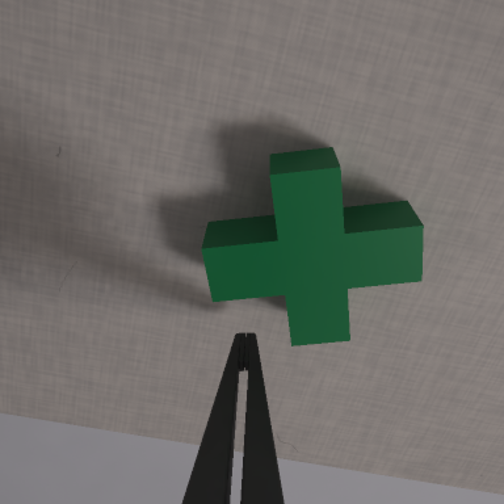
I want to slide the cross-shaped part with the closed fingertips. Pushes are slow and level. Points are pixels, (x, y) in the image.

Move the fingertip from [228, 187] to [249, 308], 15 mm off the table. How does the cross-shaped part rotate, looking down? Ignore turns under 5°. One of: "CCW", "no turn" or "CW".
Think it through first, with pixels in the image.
In the image, it goes mostly down.
The center of mass is at [311, 250]. Projected to the push's height, it's at [312, 258].
The push's line passes left of the center of mass.
Pushing down, left of the center of mass, turns it counterclockwise.
Answer: CCW
